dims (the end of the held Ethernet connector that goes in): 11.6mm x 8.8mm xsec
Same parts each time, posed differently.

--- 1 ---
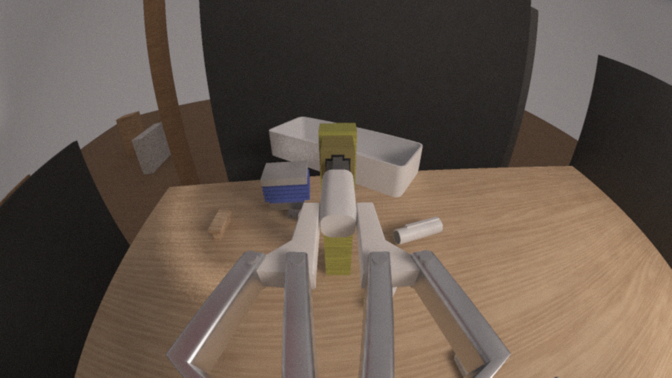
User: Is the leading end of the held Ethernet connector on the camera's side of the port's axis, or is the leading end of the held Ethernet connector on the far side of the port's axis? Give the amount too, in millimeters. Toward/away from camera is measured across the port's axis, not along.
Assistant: 0.0 mm

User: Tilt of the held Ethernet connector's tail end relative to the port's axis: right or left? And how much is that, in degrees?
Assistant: 0°

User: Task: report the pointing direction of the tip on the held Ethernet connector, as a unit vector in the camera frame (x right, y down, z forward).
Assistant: [0.00, -0.57, 0.82]

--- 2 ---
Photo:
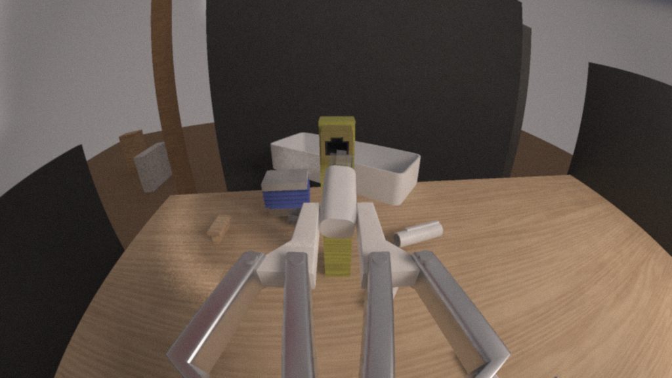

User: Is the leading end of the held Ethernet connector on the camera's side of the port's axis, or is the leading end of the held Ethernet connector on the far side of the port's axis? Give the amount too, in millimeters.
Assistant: 2.2 mm to the far side

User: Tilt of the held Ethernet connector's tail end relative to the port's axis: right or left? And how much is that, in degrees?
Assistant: 2° left

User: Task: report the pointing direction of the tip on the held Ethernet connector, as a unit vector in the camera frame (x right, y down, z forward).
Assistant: [0.04, -0.66, 0.75]

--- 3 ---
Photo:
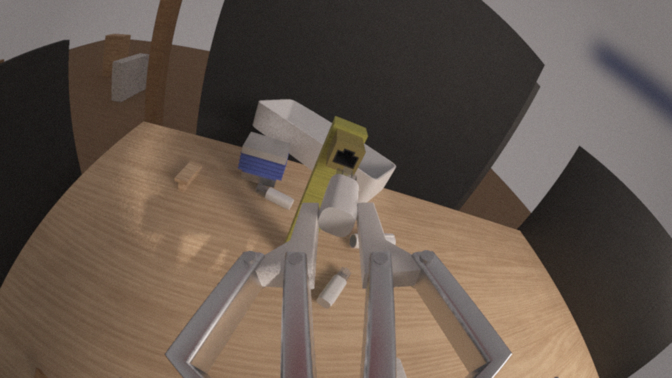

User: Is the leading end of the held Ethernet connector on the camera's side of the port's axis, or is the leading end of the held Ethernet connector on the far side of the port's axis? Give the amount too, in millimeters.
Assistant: 4.3 mm to the far side

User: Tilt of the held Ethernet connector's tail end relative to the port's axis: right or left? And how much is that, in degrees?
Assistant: 5° left

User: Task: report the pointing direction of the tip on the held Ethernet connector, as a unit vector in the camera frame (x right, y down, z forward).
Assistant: [0.10, -0.41, 0.91]

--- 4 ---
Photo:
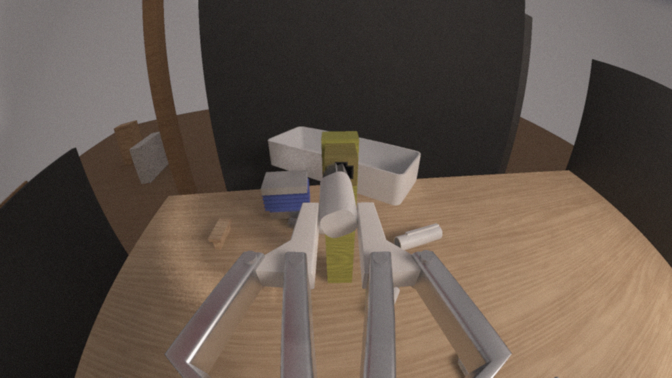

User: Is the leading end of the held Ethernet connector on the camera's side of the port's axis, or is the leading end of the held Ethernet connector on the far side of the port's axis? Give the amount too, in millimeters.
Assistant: 0.6 mm to the camera's side

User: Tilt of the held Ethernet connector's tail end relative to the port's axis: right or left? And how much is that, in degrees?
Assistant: 1° right

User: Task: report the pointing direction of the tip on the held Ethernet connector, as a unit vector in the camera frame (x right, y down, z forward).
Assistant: [-0.03, -0.47, 0.88]

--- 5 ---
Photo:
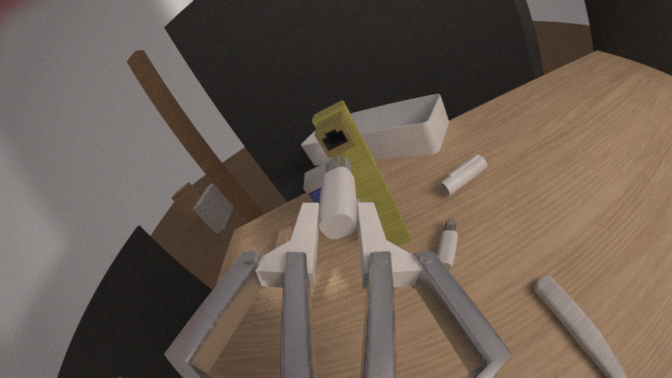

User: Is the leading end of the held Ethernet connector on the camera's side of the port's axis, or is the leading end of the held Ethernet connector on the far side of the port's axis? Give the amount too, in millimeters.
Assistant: 6.5 mm to the far side

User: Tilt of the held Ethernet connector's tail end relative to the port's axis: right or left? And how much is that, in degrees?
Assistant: 0°

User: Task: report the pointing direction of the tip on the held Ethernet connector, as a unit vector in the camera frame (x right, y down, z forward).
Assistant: [0.01, -0.59, 0.81]

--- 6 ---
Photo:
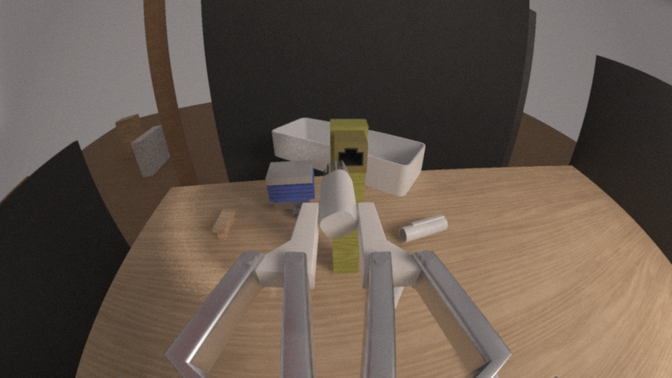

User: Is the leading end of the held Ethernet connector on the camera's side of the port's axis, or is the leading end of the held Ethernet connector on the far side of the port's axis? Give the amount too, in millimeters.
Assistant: 4.4 mm to the far side

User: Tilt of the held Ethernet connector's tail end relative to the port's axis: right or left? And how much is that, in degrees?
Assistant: 1° right

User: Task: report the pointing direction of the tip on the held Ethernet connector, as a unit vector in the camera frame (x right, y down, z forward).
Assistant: [-0.02, -0.52, 0.86]

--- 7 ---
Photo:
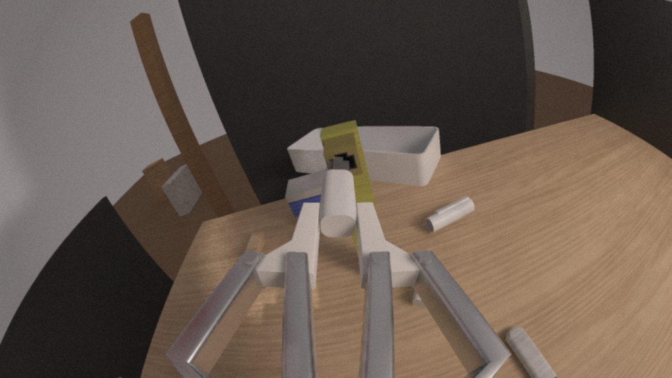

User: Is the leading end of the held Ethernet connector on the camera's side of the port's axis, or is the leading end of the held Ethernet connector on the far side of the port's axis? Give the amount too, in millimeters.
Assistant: 0.3 mm to the far side

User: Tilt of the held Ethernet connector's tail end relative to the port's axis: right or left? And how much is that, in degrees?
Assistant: 0°

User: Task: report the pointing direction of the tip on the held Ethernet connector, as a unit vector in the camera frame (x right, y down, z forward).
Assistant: [0.00, -0.57, 0.82]

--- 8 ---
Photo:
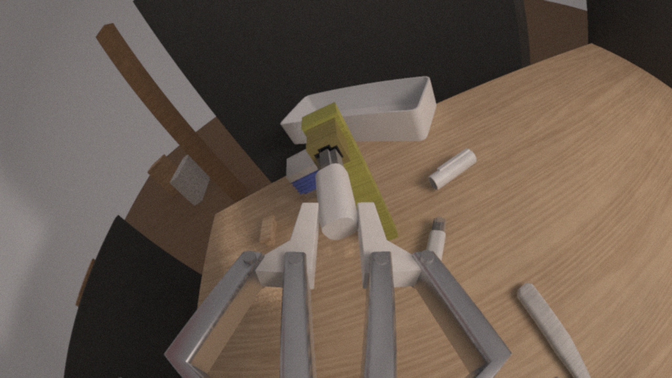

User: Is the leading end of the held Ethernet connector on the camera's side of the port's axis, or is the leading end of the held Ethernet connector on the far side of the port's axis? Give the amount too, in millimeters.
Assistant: 0.1 mm to the far side

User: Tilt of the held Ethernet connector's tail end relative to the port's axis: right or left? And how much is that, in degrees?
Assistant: 3° right

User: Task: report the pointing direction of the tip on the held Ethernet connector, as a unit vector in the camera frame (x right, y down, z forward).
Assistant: [-0.11, -0.67, 0.73]
